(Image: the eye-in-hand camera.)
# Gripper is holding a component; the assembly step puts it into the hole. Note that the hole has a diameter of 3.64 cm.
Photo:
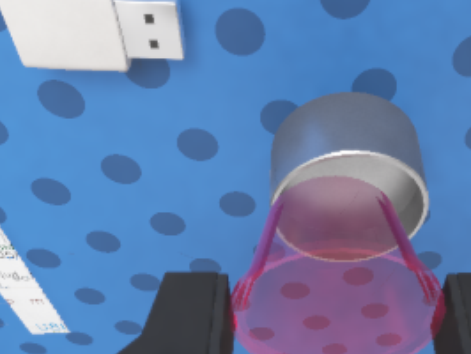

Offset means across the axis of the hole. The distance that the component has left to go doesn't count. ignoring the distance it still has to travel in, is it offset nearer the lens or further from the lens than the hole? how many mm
nearer the lens, 13.7 mm
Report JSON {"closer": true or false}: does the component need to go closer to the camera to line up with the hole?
{"closer": false}
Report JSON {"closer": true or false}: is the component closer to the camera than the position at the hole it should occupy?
{"closer": true}
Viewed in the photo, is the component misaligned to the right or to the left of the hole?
Left
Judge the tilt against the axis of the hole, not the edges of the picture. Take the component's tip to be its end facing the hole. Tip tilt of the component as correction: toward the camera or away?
As correction, the tip should be tilted 4.0° toward the camera.
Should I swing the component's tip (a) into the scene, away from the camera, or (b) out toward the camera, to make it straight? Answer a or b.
b
